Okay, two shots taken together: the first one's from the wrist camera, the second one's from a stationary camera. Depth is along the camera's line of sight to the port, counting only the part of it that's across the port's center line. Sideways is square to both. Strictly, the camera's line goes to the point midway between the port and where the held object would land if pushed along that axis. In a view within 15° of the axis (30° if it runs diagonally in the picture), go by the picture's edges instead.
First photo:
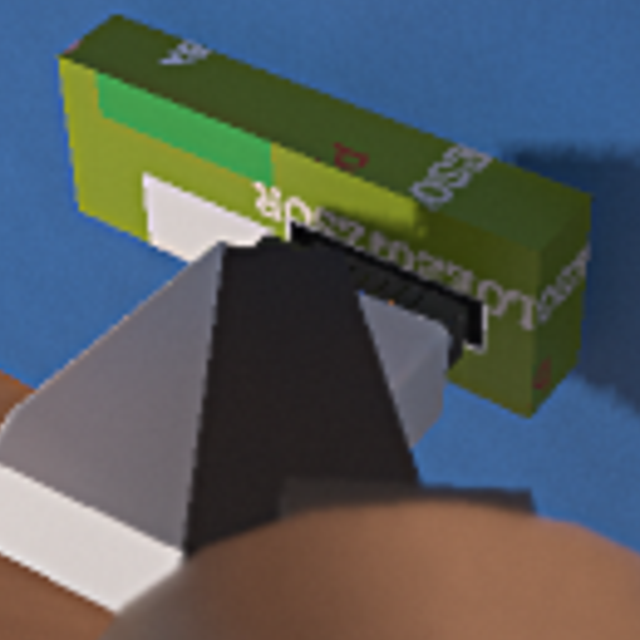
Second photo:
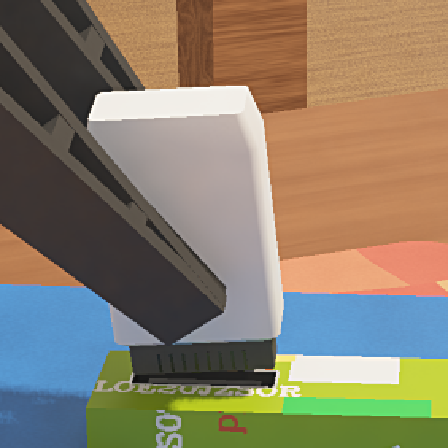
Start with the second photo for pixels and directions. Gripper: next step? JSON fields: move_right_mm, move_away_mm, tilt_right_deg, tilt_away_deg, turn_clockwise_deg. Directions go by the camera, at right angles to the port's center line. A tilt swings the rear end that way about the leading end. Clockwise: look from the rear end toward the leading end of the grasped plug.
{"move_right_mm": -0.3, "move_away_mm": 1.0, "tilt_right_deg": 6, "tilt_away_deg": 8, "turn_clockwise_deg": 0}

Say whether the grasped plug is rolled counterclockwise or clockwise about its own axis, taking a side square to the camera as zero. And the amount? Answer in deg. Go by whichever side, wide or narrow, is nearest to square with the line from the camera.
clockwise, 10°
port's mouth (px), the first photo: (383, 283)
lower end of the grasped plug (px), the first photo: (363, 292)
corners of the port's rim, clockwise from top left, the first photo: (289, 219), (483, 303), (481, 349), (291, 264)
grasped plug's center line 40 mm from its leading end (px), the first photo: (139, 506)
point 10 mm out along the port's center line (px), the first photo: (328, 338)
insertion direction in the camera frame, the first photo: [0.63, -0.51, 0.58]
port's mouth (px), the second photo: (204, 377)
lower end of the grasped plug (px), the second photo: (206, 362)
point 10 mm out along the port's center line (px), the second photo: (203, 322)
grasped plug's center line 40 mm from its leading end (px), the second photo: (175, 146)
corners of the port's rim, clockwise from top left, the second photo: (136, 367), (277, 371), (274, 387), (131, 383)
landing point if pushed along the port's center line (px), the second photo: (206, 379)
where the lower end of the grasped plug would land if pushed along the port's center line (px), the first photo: (380, 274)
